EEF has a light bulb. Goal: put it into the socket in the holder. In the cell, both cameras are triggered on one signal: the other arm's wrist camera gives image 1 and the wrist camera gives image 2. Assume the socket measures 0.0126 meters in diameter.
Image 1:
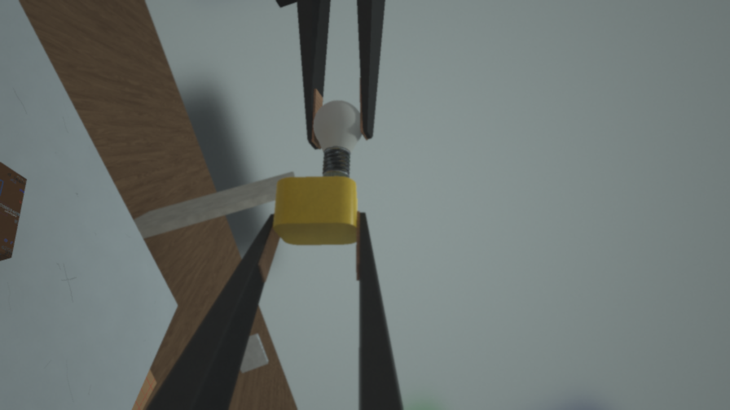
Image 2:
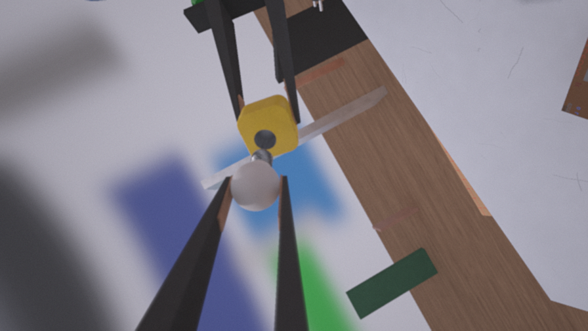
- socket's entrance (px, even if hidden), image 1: (327, 195)
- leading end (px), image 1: (335, 177)
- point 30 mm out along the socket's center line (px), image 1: (329, 132)
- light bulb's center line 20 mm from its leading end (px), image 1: (337, 137)
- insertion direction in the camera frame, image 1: [0.02, 0.93, -0.36]
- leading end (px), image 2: (262, 157)
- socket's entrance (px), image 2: (265, 139)
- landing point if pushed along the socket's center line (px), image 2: (264, 148)
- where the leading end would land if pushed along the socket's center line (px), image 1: (335, 199)
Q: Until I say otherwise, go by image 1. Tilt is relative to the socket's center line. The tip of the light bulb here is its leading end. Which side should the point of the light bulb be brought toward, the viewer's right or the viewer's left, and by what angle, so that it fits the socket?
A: The viewer's right, 1.8°
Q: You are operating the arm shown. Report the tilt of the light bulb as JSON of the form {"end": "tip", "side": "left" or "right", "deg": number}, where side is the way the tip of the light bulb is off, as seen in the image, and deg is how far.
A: {"end": "tip", "side": "left", "deg": 1.8}
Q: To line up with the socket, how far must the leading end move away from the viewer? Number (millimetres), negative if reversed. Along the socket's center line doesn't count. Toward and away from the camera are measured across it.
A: -4.8
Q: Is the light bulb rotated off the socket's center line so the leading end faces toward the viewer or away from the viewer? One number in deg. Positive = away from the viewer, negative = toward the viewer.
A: +0.9
